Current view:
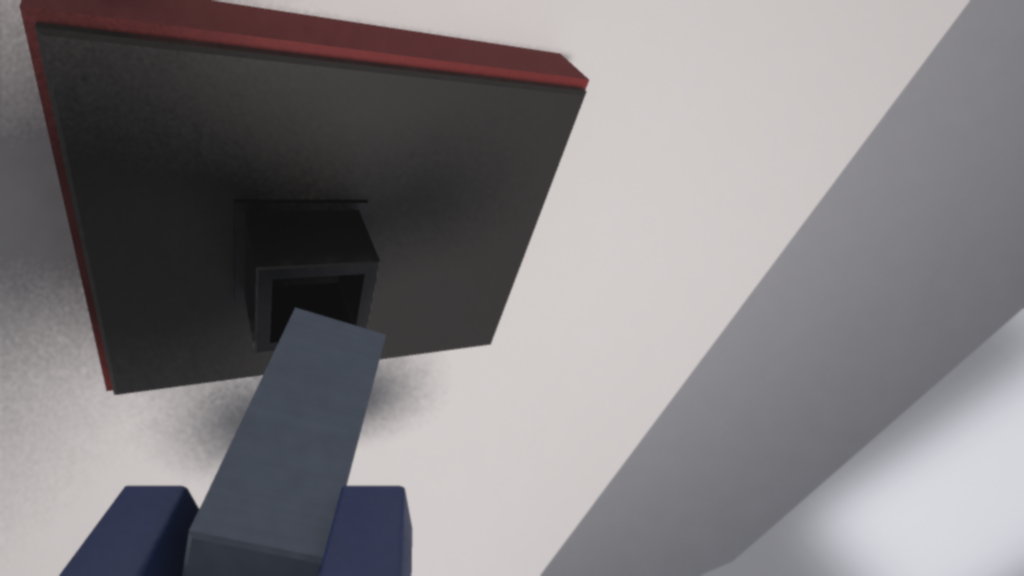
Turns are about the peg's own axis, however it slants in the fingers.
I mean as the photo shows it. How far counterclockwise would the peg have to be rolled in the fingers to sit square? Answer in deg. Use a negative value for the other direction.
22.7
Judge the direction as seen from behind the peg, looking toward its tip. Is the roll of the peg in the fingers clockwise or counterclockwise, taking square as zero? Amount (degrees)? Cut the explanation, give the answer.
22.7 degrees clockwise
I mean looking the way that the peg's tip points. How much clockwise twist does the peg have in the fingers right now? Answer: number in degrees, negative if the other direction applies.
22.7
